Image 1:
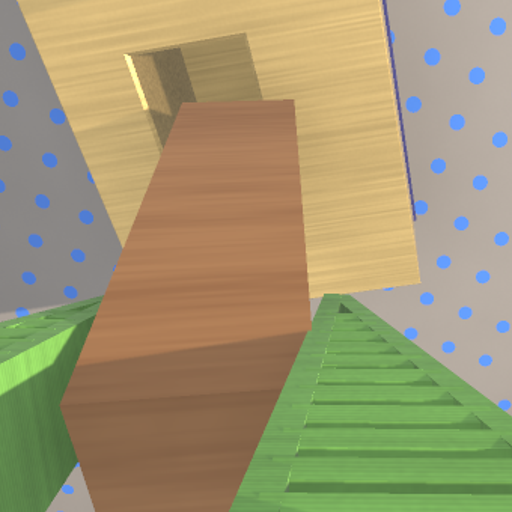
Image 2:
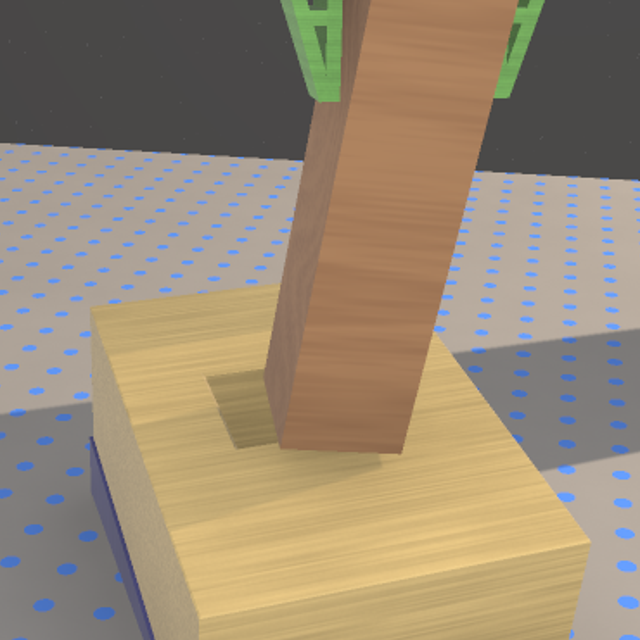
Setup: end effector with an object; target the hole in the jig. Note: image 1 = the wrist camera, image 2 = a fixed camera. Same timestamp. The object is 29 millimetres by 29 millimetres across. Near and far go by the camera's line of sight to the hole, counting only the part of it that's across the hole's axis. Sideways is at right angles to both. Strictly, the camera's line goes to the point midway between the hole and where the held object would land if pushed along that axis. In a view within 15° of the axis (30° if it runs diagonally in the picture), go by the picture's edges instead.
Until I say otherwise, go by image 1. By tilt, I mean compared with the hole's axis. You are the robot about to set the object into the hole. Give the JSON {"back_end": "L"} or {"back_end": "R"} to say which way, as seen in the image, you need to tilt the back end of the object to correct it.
{"back_end": "L"}
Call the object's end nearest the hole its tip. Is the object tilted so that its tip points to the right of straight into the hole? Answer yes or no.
no
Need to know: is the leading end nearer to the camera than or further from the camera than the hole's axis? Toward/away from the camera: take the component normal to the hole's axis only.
further
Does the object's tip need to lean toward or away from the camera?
It needs to lean toward the camera.
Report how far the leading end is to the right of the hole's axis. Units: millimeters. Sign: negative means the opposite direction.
15.2
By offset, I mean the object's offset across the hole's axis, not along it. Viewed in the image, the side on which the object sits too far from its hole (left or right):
Right
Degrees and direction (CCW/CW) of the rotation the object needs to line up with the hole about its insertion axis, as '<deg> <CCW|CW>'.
9 CCW
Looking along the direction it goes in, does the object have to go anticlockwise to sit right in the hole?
Yes
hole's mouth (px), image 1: (203, 105)
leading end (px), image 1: (244, 154)
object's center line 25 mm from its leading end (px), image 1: (240, 190)
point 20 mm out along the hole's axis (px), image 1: (186, 131)
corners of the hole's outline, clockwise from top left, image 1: (129, 57), (243, 37), (272, 150), (168, 167)
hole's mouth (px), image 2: (280, 399)
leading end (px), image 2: (330, 414)
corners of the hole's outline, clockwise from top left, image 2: (205, 373), (317, 357), (358, 427), (238, 446)
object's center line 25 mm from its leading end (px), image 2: (349, 326)
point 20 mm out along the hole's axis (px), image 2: (284, 332)
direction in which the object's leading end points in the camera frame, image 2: [-0.16, 0.87, 0.47]
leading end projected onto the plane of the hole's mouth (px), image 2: (329, 427)
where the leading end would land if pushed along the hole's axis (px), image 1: (246, 149)
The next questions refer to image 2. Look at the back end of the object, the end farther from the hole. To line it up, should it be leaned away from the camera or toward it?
Toward it
